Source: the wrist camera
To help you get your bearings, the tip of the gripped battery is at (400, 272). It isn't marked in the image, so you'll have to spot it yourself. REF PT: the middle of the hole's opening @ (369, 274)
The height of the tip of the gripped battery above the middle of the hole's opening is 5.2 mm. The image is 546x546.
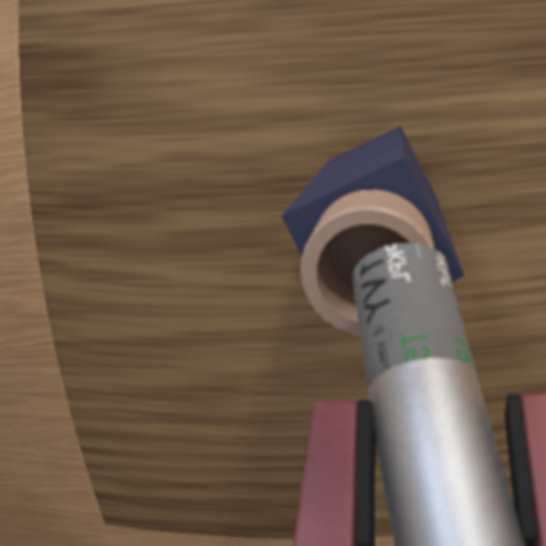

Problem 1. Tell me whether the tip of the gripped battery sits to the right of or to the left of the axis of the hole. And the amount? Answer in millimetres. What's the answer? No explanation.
6.0 mm right
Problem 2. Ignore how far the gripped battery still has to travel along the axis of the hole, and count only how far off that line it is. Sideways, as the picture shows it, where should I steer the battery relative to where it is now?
Further left
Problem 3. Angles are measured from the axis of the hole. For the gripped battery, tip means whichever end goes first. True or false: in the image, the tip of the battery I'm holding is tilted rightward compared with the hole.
False
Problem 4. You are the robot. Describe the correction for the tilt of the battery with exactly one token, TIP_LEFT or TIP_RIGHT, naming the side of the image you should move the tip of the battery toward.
TIP_RIGHT
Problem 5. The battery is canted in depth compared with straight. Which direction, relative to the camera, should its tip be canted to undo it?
Away from the camera
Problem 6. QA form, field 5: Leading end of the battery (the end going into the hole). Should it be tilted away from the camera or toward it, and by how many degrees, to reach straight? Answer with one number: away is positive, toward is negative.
35°
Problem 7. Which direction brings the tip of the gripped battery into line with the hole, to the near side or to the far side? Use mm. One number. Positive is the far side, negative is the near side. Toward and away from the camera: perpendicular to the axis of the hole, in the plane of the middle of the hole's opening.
2.4
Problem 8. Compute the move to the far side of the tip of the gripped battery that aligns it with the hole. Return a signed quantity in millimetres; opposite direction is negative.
2.4
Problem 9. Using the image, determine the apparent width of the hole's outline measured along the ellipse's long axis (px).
106
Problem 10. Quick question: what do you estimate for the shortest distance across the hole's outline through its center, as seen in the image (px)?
99
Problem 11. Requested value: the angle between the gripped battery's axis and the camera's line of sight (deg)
52
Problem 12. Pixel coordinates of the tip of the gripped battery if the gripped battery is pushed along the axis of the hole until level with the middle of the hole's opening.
(400, 265)
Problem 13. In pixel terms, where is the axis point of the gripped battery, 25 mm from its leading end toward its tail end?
(422, 384)
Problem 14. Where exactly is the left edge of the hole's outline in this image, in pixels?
(316, 270)
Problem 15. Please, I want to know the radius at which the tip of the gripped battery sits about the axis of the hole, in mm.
6.5
